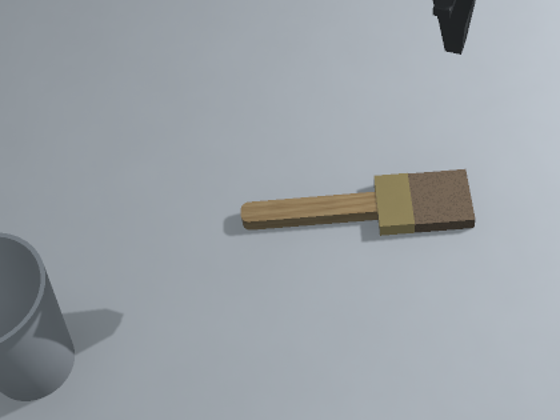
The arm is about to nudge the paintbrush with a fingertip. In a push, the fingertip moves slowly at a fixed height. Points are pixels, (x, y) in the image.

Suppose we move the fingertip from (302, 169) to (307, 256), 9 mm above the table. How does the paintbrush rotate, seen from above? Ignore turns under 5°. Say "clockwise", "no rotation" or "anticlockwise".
anticlockwise

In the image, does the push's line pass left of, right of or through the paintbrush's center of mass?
Left of it

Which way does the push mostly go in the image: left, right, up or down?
down
